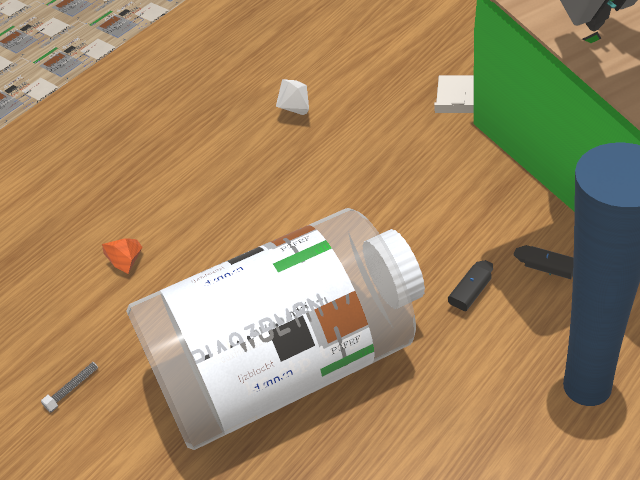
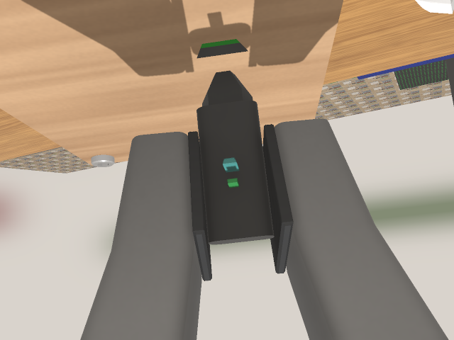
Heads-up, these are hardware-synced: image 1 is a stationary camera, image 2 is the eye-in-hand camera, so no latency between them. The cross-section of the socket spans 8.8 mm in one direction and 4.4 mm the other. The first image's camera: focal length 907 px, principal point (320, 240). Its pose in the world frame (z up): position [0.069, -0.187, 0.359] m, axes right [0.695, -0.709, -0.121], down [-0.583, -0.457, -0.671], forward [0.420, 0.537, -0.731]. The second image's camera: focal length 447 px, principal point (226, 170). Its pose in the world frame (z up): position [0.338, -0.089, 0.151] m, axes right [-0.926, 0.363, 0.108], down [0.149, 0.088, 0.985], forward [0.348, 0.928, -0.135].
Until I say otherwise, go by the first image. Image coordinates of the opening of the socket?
(592, 38)
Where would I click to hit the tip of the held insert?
(594, 29)
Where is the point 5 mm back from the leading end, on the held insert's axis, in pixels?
(596, 20)
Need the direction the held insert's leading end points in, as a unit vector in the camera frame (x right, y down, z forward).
[0.07, 0.60, 0.80]
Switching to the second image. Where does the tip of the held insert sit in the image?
(223, 73)
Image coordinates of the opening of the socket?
(220, 48)
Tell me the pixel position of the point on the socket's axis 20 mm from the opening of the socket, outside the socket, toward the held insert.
(233, 165)
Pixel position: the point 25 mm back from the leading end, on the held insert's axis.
(240, 228)
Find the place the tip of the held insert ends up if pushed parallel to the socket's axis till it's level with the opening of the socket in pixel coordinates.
(220, 48)
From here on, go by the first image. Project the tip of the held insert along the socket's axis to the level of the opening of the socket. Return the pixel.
(592, 38)
